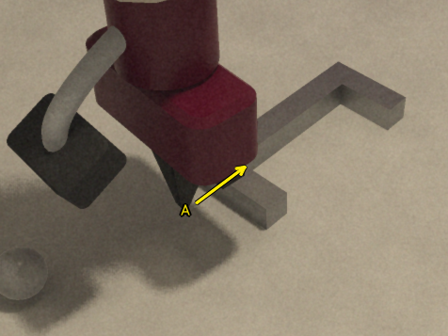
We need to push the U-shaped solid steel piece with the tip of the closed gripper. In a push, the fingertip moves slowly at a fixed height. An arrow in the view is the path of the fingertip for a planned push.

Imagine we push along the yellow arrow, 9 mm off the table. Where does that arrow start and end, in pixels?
From (196, 202) to (244, 167)

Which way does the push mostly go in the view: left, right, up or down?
right

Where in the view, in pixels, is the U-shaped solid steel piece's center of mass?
(294, 131)

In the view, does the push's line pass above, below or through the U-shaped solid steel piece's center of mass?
Through it

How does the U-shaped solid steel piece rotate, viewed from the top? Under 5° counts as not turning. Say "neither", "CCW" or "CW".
neither
